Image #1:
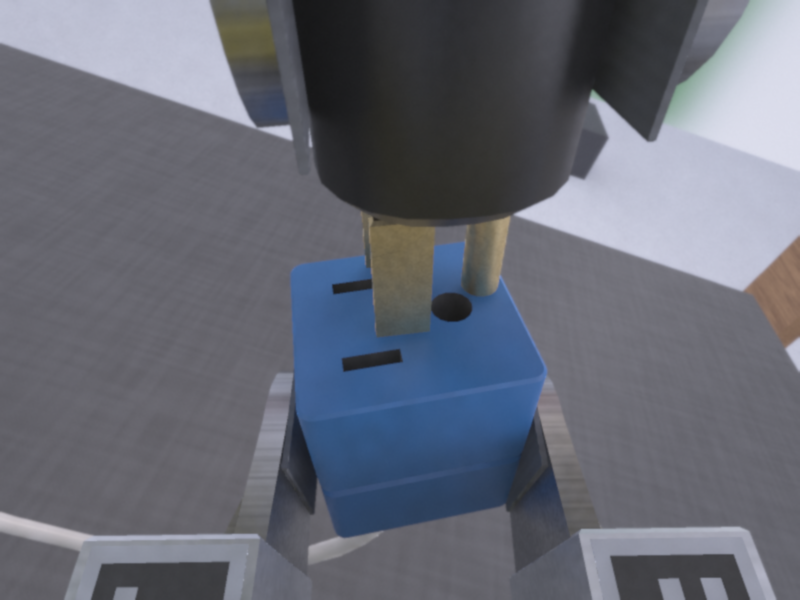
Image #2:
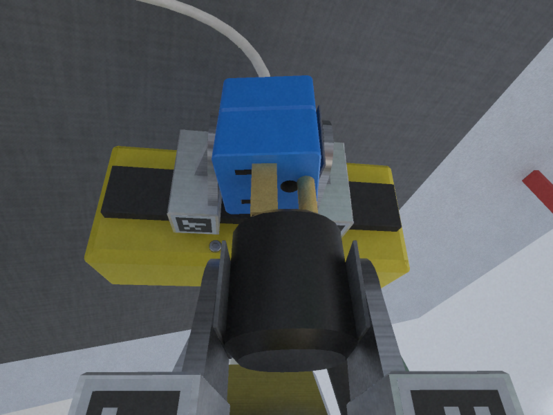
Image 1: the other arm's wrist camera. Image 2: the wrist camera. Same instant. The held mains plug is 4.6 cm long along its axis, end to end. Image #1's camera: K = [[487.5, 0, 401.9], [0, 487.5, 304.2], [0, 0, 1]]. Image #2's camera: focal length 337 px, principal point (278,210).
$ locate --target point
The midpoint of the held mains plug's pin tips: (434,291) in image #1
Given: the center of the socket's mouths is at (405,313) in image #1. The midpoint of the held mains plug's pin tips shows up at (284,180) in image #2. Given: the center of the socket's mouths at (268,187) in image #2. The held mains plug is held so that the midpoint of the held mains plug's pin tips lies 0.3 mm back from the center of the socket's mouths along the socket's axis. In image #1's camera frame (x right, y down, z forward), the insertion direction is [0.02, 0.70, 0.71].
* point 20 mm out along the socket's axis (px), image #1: (402,168)
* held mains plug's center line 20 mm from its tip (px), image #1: (442,145)
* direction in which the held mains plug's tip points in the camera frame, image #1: [0.01, 0.72, 0.70]
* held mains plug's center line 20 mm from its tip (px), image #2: (286,243)
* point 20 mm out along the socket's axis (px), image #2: (267,249)
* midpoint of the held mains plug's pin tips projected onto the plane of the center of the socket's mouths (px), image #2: (283,179)
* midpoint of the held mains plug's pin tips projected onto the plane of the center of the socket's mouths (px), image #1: (434,293)
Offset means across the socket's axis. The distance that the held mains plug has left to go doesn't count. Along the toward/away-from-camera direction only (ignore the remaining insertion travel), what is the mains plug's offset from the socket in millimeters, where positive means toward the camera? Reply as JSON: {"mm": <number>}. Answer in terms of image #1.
{"mm": -3.7}
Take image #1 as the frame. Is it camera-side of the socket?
No.
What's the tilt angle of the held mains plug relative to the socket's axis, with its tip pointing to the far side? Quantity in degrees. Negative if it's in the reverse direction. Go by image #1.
-1.0
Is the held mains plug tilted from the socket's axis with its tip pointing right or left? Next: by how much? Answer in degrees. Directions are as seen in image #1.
0.9° left
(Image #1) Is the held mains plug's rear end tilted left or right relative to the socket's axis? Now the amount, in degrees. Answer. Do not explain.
0.9° right
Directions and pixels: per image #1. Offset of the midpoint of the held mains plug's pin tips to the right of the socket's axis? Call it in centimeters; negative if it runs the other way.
+0.36
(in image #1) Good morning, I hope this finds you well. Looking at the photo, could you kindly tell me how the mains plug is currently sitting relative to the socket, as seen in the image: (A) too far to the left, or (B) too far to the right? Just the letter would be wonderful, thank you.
B
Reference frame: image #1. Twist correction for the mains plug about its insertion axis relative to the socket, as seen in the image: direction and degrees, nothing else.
counterclockwise 2.3°
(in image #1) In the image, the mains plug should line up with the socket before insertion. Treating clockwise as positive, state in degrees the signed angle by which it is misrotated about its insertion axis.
+2.3°
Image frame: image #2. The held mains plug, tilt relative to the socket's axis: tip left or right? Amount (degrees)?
1.0° left
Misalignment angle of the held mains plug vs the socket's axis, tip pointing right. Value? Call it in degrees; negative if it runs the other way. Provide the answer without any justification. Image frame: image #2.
-1.0
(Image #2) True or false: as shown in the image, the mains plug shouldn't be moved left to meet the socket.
False
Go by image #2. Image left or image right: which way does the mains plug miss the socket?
Image right
